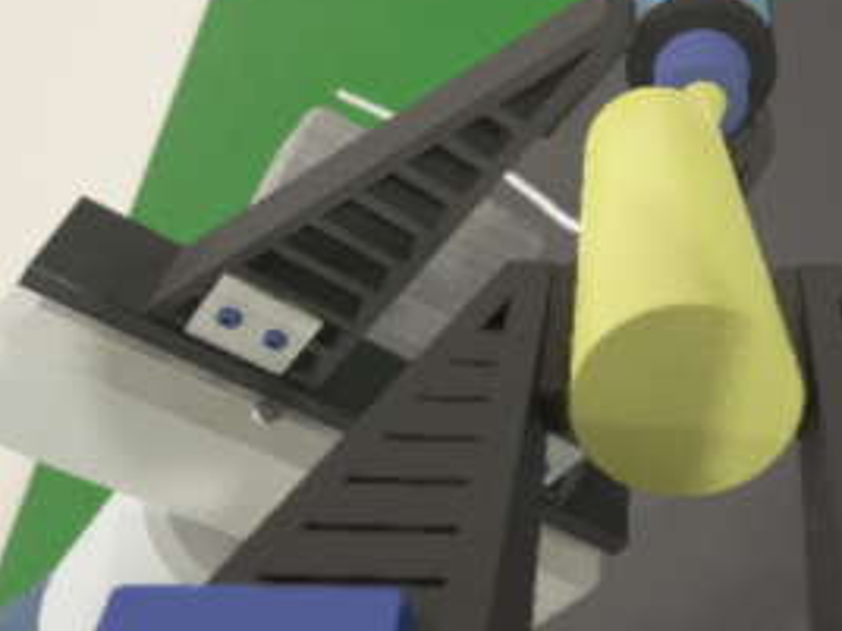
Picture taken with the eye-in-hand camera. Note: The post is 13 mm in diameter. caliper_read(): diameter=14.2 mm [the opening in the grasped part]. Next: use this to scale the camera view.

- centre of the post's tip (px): [702, 125]
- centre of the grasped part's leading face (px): [654, 153]
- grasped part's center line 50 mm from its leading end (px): [681, 368]
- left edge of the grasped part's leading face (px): [586, 154]
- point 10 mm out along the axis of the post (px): [703, 173]
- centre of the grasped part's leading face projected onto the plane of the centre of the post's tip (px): [655, 142]
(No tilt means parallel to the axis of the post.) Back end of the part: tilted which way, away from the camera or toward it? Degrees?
Toward the camera, 16°
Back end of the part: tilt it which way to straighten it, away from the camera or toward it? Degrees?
Away from the camera, 16°
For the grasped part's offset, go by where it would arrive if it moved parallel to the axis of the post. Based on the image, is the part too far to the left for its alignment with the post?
Yes
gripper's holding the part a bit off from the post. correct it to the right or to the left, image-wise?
to the right
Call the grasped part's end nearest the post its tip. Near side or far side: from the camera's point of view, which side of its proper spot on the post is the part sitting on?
Far side
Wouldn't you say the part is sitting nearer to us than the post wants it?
No
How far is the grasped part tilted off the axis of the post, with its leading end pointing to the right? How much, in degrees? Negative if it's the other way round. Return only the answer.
-4
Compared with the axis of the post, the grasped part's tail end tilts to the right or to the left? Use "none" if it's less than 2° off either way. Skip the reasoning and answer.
right
